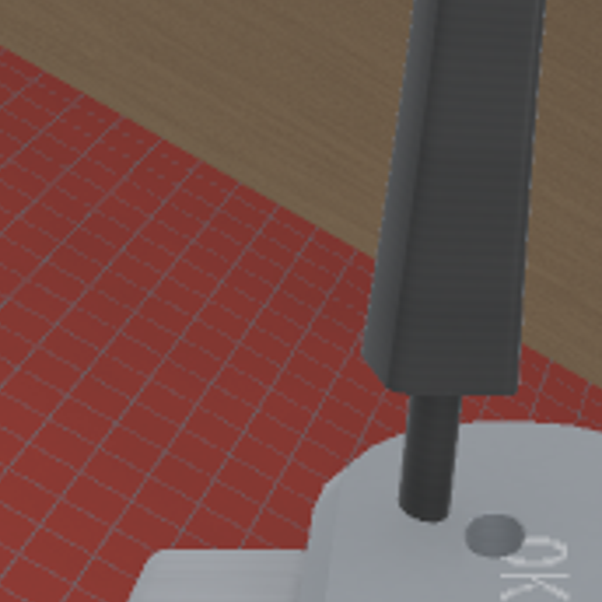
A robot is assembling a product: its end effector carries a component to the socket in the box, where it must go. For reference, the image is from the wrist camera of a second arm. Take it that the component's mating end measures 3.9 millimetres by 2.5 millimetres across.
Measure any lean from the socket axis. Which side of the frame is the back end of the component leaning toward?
Right
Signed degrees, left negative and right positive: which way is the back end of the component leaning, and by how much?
+7°
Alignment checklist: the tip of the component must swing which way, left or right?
right
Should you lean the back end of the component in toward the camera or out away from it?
toward
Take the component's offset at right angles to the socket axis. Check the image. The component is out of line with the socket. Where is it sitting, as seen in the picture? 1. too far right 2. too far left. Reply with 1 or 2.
2
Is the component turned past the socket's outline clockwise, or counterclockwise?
counterclockwise
